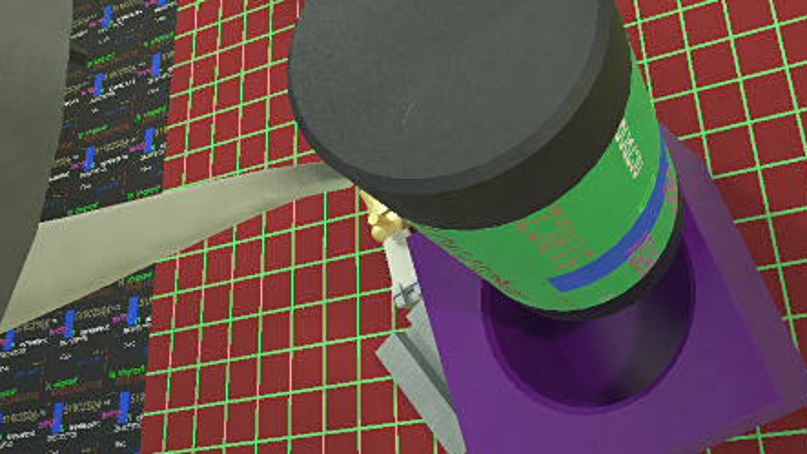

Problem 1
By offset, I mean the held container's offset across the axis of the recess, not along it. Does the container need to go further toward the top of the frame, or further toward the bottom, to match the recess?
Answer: Further toward the bottom
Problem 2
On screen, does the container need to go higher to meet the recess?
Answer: No
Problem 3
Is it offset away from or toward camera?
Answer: Away
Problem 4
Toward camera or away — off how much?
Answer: 6 mm away from the camera.
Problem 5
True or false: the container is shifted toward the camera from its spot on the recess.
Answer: False
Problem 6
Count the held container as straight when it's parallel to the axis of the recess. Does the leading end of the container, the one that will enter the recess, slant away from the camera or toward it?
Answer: away
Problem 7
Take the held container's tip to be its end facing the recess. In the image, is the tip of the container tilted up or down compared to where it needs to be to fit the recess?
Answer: down
